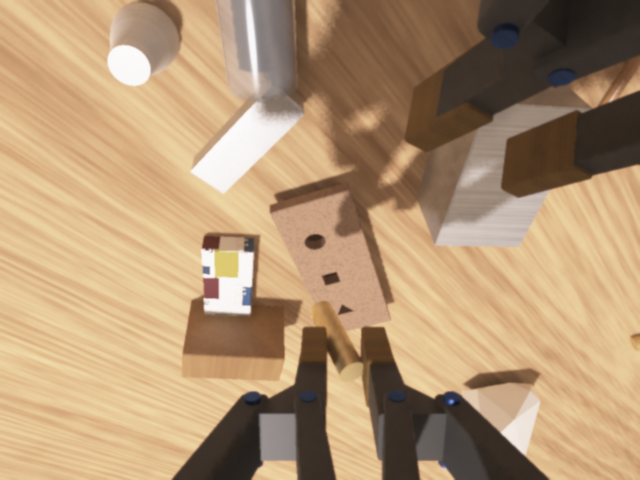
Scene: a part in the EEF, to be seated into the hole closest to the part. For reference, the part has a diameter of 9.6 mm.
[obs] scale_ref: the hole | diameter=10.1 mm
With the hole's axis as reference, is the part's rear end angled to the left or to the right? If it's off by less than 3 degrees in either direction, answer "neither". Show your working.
Tip at (320, 309)
30 mm back along its center line: (349, 366)
If it were straight, that would be at (327, 376)
The difference has a component of 23.0 px to the right
At about 2.82 px/mm, that's 23.0 / 2.82 = 8.2 mm
Its rear end leans asin(8.2 / 30) = 16° that way, so its tip points to the left
Answer: right

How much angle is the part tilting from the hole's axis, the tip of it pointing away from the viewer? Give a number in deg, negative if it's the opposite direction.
+6
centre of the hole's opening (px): (315, 241)
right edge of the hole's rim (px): (325, 240)
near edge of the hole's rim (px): (314, 233)
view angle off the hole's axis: 43 degrees
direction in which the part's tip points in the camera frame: [-0.34, -0.54, 0.77]
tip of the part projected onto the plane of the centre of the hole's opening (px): (313, 242)
